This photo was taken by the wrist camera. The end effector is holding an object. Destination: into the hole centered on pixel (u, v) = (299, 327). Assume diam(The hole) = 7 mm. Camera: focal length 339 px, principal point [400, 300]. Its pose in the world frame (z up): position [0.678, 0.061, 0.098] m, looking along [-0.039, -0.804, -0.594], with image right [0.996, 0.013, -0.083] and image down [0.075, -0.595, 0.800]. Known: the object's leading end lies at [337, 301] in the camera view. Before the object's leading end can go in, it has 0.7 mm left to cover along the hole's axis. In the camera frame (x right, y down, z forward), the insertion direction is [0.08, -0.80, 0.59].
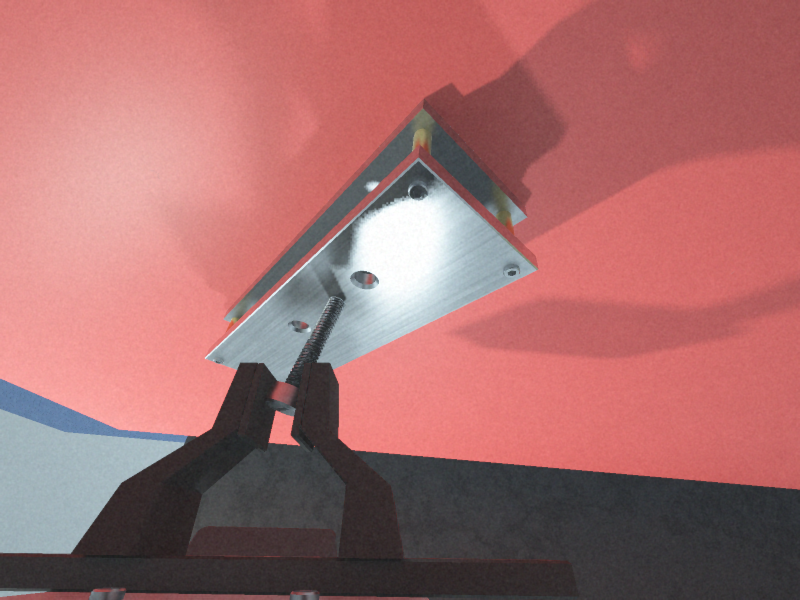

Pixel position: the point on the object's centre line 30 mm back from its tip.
[297, 379]
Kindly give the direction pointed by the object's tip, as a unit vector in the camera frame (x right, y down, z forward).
[0.30, -0.77, 0.56]
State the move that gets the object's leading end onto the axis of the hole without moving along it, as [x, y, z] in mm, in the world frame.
[-18.3, -20.6, 0.0]
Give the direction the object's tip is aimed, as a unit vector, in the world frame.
[0.22, 0.01, -0.98]
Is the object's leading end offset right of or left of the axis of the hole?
Right
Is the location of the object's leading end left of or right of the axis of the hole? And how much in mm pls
Right, 10.9 mm
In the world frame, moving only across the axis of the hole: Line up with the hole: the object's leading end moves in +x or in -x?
-x
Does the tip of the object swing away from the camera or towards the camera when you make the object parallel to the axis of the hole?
Away
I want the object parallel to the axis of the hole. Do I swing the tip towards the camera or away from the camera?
Away
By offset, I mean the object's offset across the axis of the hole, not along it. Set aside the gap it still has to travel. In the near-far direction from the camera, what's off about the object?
It's too near the camera.
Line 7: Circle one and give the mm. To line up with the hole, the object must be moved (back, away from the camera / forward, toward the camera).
Back, away from the camera, 25.3 mm
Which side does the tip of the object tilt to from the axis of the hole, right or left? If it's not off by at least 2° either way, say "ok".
Right
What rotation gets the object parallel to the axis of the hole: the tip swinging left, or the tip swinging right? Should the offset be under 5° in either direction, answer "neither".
Left
